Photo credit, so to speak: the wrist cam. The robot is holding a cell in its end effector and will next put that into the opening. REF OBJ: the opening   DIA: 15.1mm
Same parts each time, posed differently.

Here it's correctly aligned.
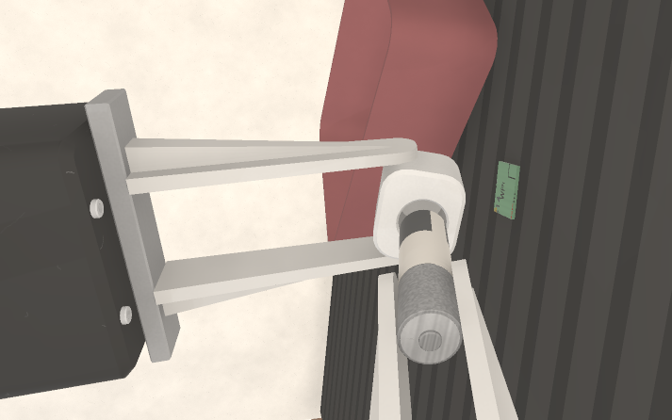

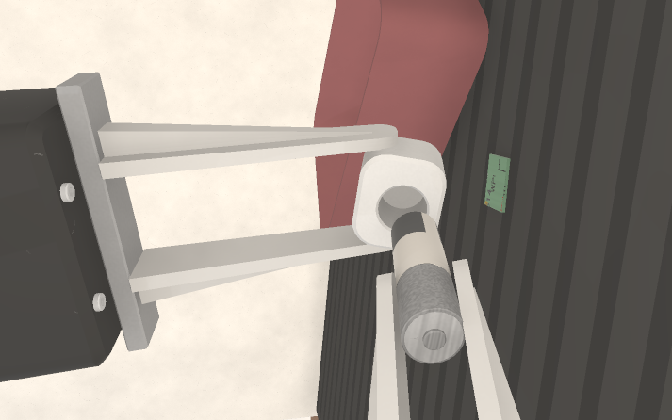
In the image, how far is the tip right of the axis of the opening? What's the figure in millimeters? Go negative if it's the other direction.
+3.5

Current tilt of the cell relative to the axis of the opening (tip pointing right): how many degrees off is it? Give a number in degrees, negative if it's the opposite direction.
-4

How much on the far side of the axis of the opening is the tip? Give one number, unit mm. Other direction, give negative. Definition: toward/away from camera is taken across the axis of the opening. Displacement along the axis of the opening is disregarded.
+5.5

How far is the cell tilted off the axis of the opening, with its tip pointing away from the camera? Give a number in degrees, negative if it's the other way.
+1

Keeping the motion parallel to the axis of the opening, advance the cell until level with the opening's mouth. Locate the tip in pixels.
(414, 225)

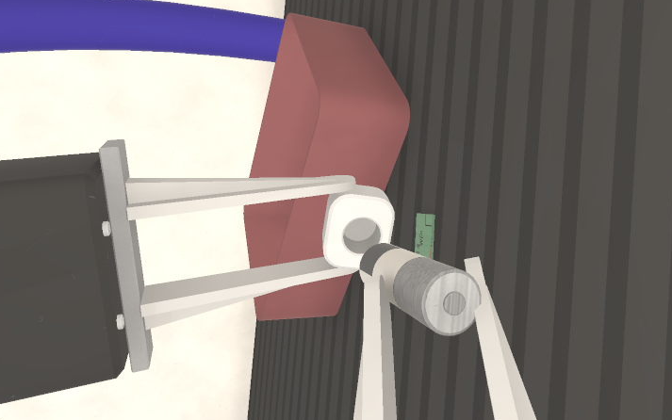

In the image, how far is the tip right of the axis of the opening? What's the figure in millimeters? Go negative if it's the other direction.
+3.5

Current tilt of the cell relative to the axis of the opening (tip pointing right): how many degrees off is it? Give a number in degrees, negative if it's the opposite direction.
-14

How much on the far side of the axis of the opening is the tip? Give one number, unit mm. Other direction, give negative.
-8.8

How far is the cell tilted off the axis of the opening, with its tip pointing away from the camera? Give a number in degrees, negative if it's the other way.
+8

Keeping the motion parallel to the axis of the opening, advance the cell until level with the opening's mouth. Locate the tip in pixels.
(364, 214)

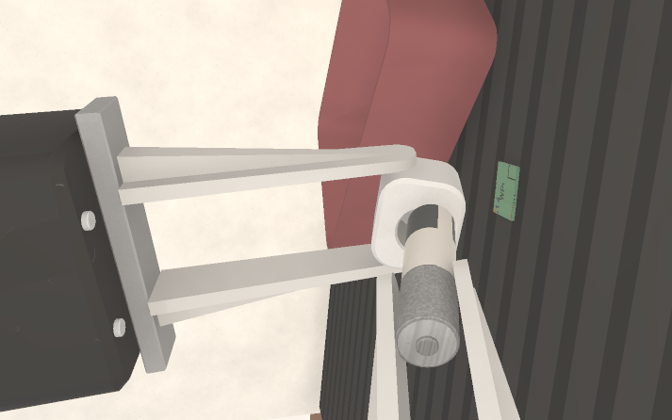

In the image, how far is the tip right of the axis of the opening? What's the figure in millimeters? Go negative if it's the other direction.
+3.0

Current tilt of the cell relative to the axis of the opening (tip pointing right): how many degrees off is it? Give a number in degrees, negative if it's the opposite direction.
+4

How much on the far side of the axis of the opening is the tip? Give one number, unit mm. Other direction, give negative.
-3.2

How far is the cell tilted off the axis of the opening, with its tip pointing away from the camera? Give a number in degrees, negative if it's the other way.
-3

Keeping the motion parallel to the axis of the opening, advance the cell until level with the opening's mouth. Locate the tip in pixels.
(430, 222)

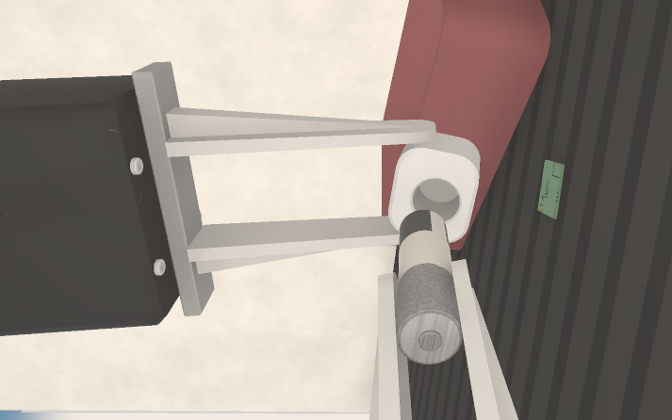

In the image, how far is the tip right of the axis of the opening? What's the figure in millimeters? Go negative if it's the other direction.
-1.7

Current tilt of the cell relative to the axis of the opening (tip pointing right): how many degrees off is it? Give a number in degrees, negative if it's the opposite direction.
-8

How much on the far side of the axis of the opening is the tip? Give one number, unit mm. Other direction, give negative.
+5.5

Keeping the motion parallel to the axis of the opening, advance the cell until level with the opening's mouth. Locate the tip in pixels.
(426, 216)

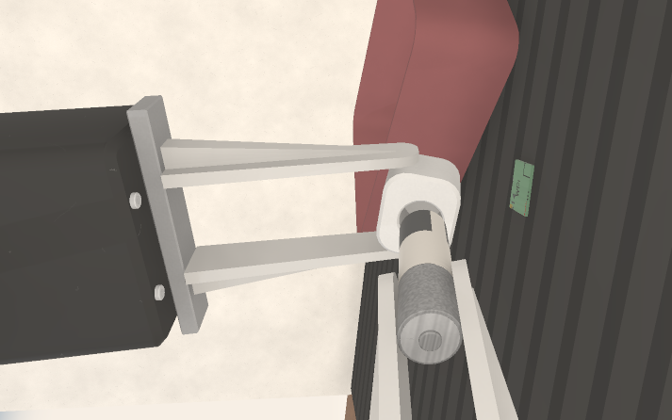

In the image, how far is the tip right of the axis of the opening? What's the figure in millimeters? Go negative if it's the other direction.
+1.0

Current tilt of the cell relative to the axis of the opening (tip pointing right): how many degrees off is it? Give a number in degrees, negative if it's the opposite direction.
-4

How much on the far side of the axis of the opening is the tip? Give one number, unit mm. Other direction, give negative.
-7.8

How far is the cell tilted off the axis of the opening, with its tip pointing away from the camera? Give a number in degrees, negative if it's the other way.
+2

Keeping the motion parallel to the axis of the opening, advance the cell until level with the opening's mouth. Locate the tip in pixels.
(426, 202)

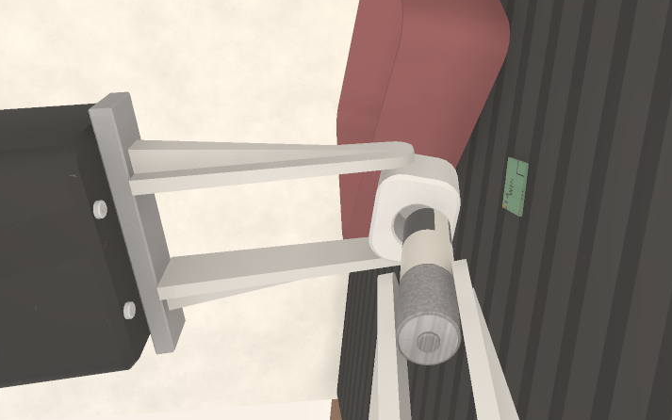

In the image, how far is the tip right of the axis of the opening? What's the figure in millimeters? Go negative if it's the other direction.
+3.0

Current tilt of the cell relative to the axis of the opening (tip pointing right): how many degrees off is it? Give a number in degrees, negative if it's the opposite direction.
-1

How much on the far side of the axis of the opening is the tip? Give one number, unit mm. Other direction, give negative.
-3.1

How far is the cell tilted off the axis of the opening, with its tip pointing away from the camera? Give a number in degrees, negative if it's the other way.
0

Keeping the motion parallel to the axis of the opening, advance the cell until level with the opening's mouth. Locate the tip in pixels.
(427, 218)
